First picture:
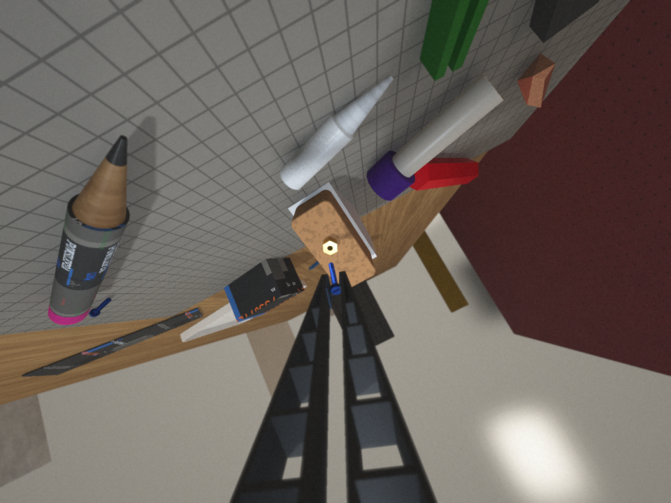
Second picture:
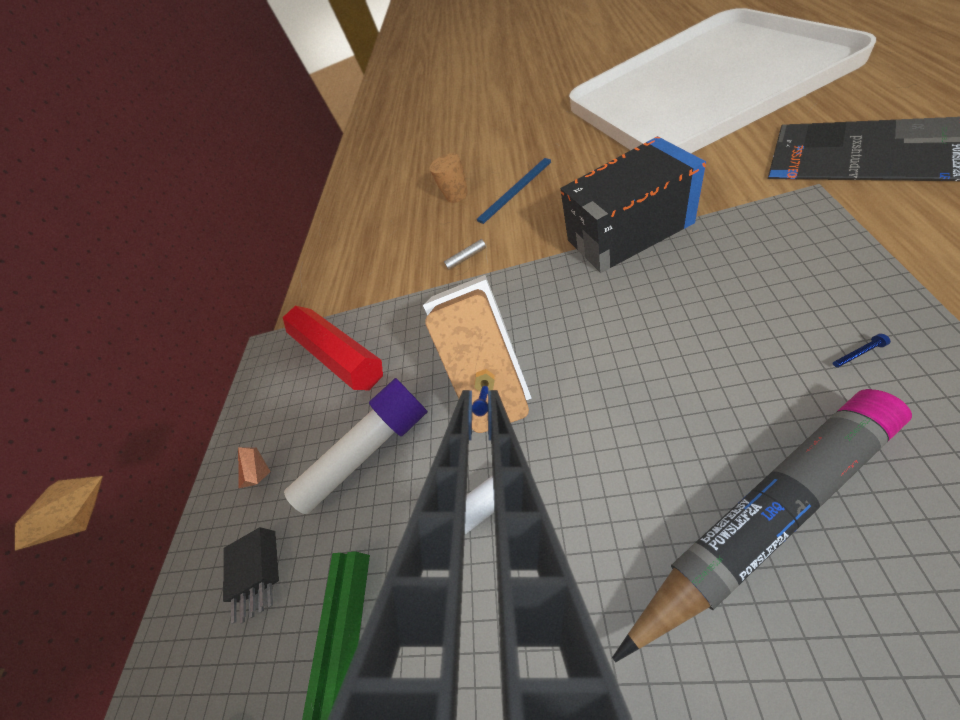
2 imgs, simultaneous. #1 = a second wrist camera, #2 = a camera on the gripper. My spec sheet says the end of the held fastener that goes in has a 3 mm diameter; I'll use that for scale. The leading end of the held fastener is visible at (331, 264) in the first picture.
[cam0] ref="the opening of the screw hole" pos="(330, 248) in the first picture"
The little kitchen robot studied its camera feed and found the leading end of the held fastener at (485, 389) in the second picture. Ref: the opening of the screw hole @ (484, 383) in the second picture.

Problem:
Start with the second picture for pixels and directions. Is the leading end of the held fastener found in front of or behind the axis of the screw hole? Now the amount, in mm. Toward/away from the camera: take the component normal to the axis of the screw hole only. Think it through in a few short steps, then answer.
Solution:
The second picture: tip at (485, 389), screw hole at (484, 383)
The first picture: tip at (331, 264), screw hole at (330, 248)
Let g be the gap along the axis, d the offset away from the second picture's camera, and s the offset to the right in the second picture
s ≈ 0.2 mm
In the second picture it looks 2.2 mm out along the axis: 0.34 g + 0.94 d = 2.2
In the first picture it looks 9.2 mm out along the axis: 0.46 g - 0.87 d + 0.19 s = 9.2
Solving: g = 14.5 mm, d = -2.9 mm
Final answer: 2.9 mm in front
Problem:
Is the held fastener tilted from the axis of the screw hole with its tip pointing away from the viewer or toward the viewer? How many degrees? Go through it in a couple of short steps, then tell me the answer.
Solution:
Tip at (485, 389)
20 mm back along its center line: (480, 405)
If it were straight, that would be at (485, 409)
The difference has a component of 4.0 px toward the viewer
At about 2.63 px/mm, that's 4.0 / 2.63 = 1.5 mm
Its tail end leans asin(1.5 / 20) = 4° that way, so its tip points away from the viewer
Final answer: 4 degrees away
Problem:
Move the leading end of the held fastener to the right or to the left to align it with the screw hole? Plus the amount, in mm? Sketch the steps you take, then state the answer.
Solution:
Tip at (485, 389), screw hole at (484, 383)
Gap along the axis ≈ 14.3 mm
Pushed straight in, it lands at (484, 377)
Its miss has a component of 0.5 px to the right
Scale that way ≈ 2.28 px/mm
Offset = 0.5 / 2.28 = 0.2 mm
Final answer: 0.2 mm left
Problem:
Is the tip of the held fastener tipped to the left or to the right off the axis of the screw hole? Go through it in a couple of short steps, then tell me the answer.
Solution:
Tip at (485, 389)
20 mm back along its center line: (480, 405)
If it were straight, that would be at (485, 409)
The difference has a component of 5.0 px to the left
At about 2.85 px/mm, that's 5.0 / 2.85 = 1.8 mm
Its tail end leans asin(1.8 / 20) = 5° that way, so its tip points to the right
Final answer: Right
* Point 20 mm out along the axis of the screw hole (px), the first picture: (330, 265)
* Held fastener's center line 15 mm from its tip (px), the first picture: (334, 280)
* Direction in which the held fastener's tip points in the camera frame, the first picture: [-0.12, -0.52, 0.85]
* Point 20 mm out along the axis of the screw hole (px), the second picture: (484, 401)
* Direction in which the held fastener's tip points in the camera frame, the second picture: [0.09, -0.21, 0.97]
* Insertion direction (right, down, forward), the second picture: [0.00, -0.29, 0.96]
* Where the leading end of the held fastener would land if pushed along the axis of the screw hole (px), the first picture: (330, 252)
